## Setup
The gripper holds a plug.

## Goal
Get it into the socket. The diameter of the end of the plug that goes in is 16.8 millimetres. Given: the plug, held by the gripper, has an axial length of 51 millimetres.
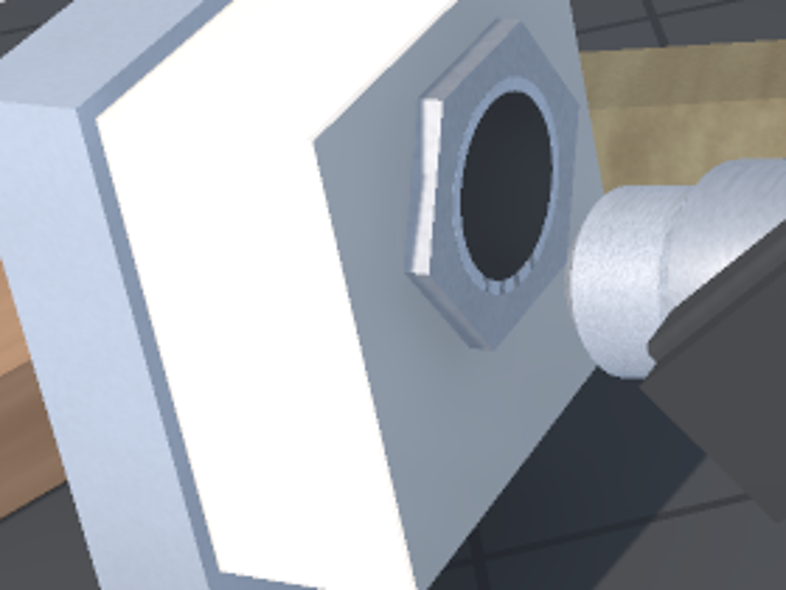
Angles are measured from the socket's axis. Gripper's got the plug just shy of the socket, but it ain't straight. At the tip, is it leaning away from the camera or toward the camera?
Away
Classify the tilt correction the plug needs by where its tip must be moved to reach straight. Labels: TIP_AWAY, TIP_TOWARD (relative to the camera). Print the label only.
TIP_TOWARD
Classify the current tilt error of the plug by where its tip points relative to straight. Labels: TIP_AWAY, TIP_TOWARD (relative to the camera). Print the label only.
TIP_AWAY
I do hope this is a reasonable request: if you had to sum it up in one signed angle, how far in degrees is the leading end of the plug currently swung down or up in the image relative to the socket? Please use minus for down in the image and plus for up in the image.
-5°
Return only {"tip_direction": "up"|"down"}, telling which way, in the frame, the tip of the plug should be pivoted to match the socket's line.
{"tip_direction": "up"}
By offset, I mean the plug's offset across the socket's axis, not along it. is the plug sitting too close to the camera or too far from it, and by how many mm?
too far from the camera, 1.6 mm
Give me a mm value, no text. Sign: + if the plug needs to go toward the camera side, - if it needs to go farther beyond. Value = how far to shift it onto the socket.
1.6
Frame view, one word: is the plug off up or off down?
down
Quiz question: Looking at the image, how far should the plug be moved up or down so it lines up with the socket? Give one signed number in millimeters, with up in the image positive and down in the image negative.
+7.4 mm
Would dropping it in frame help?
No
